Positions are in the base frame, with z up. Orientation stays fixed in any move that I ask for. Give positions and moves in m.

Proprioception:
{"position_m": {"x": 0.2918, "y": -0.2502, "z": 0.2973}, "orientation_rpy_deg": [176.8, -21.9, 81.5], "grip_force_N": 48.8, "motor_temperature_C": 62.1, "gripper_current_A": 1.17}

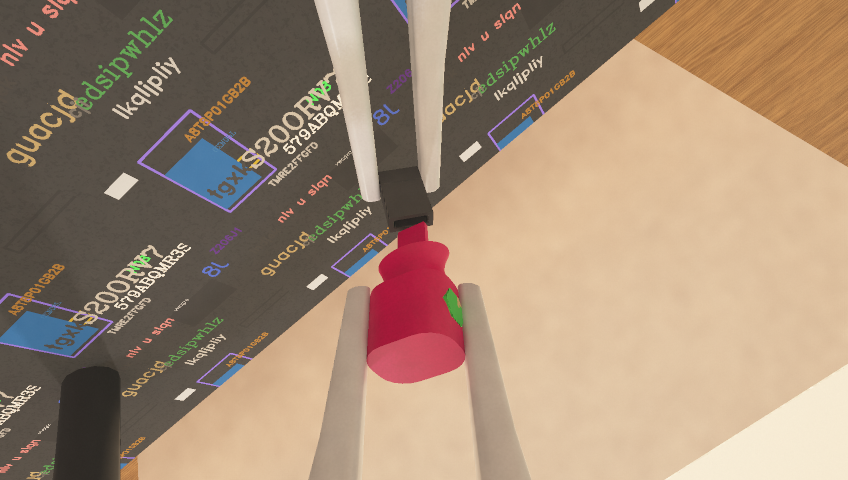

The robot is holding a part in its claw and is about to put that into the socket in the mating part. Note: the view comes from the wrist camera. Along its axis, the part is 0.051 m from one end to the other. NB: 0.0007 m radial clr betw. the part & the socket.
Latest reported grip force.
48.8 N
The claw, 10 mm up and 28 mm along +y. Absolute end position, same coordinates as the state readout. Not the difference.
{"x": 0.2918, "y": -0.2222, "z": 0.3073}
